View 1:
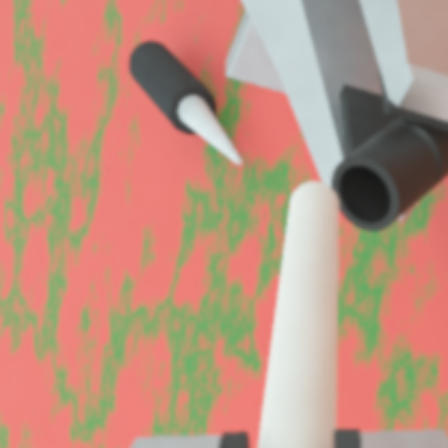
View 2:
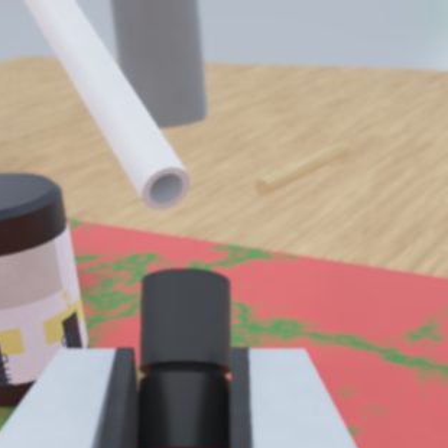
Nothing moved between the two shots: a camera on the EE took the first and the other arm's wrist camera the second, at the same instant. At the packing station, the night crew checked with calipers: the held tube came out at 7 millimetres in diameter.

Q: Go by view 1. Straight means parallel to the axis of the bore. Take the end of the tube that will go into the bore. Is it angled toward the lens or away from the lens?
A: Away from the lens
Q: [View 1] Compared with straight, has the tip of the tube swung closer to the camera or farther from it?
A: farther
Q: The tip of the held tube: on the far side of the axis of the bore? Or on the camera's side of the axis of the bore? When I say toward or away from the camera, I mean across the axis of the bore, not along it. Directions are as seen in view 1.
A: Camera's side
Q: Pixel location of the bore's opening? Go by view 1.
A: (364, 194)
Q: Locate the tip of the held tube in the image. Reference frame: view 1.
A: (314, 206)
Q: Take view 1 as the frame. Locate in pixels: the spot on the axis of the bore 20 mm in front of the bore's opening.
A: (291, 253)
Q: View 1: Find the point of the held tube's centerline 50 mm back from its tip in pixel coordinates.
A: (305, 341)
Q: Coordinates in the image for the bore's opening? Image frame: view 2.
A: (186, 283)
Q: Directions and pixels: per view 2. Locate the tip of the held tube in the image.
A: (166, 189)
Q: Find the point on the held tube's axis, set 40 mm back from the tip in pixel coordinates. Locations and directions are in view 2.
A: (69, 33)
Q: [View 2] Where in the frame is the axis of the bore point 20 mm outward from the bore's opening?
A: (187, 144)
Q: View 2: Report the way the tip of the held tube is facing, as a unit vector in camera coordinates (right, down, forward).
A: [0.42, 0.75, -0.52]
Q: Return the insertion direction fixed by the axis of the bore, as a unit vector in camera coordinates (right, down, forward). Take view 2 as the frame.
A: [0.00, 0.98, -0.19]
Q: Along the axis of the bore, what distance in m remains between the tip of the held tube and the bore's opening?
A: 0.012 m
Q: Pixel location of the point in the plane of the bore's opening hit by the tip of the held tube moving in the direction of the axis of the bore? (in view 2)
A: (164, 277)
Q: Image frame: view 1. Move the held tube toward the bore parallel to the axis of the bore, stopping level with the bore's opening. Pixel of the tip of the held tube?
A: (359, 171)
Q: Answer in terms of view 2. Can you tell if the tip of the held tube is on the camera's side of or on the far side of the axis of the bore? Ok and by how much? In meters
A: Camera's side, 0.002 m
